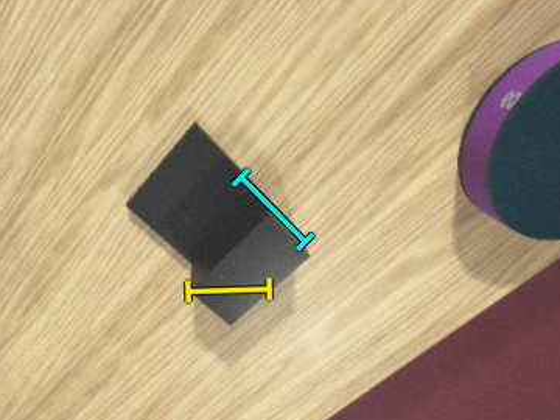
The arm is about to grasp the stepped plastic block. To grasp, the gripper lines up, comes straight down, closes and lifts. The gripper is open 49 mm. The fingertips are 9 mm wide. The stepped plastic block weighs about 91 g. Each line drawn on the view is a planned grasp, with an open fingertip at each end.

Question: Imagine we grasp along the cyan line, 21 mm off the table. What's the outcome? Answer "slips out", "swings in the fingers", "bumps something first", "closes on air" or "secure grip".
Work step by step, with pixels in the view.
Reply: Open fingertips: (241, 177) and (305, 241)
Way in: clear.
The fingers overlap it by 24 mm from their tips.
Width at the pads: 30 mm
Once gripped, the pads press on it head-on.
Weight: about 91 g
Center of mass: (232, 242), 29 mm horizontally from the middle of where it's gripped
The pads can hold that.
Answer: secure grip
